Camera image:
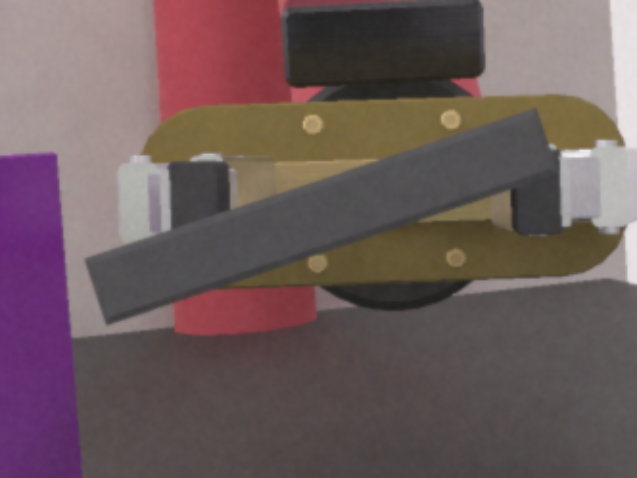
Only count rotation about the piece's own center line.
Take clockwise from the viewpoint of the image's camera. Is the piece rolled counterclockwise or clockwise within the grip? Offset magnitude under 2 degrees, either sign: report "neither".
Counterclockwise
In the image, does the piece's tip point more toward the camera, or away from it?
Toward
